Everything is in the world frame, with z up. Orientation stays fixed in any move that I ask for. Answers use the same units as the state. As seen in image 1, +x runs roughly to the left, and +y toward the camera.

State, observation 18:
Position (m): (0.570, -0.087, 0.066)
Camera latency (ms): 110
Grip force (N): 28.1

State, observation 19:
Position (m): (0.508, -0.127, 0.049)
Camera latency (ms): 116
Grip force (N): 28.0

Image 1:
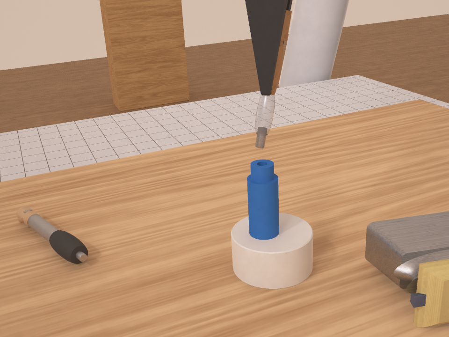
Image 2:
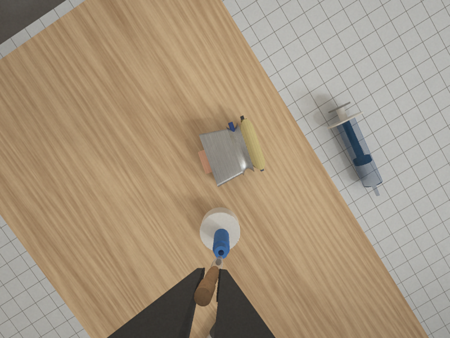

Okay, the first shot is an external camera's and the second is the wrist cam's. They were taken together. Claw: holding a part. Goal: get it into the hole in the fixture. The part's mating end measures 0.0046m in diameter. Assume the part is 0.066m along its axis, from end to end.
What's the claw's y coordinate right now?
-0.127 m
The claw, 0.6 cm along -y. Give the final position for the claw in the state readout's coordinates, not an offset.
(0.508, -0.133, 0.049)
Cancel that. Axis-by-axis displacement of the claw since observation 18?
(-0.062, -0.040, -0.017)
